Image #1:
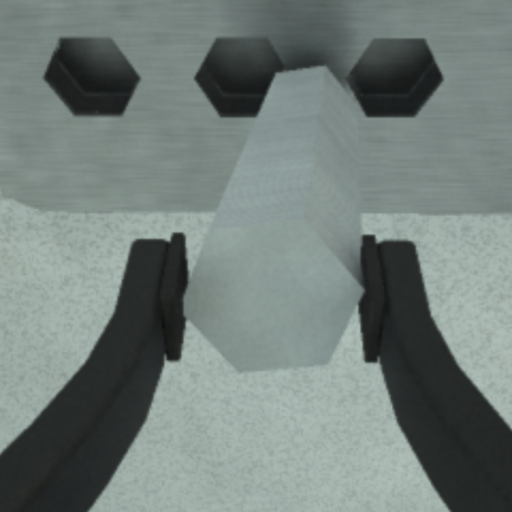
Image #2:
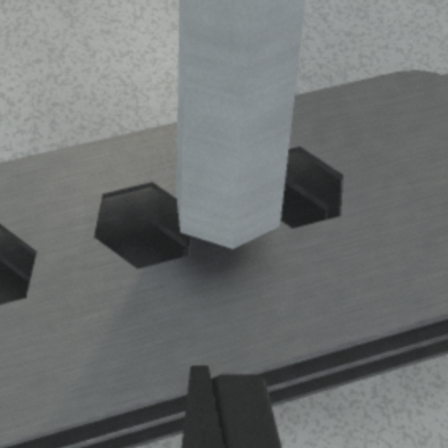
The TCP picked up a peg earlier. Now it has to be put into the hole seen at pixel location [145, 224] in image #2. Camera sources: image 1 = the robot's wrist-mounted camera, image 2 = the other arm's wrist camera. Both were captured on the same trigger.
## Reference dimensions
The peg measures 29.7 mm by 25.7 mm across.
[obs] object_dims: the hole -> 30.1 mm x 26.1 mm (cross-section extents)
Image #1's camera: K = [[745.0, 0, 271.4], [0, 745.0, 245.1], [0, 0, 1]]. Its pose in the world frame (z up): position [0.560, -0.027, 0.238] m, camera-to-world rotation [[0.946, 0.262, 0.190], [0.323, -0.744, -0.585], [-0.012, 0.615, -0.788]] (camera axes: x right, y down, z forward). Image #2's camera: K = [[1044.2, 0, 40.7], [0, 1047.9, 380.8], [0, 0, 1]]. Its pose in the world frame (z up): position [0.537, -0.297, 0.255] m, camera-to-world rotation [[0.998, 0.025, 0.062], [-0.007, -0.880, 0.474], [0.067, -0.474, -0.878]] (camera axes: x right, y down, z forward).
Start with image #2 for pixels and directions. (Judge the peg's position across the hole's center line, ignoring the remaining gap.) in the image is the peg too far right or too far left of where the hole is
too far right

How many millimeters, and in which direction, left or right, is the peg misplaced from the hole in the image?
19.9 mm, right

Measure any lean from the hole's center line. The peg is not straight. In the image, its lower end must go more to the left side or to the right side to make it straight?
left

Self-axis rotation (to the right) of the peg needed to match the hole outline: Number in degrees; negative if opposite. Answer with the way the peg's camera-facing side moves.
-10

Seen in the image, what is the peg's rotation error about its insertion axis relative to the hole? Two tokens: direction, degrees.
anticlockwise 10

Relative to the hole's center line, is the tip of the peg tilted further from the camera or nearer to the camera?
nearer

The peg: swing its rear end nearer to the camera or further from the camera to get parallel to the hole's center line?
nearer
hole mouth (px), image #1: (243, 78)
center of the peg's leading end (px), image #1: (307, 111)
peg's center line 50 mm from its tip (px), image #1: (297, 162)
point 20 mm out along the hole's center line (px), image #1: (240, 109)
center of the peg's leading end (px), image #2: (227, 210)
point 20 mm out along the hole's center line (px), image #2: (157, 176)
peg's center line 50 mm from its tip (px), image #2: (237, 44)
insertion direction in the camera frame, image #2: [-0.07, 0.47, 0.88]
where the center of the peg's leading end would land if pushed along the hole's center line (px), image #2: (220, 227)
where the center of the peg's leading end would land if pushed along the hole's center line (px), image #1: (306, 99)

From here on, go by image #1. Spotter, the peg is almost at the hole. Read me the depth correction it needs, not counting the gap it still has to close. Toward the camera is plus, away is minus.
+6.7 mm

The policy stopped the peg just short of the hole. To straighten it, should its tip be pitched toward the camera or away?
Its tip should be pitched toward the camera.
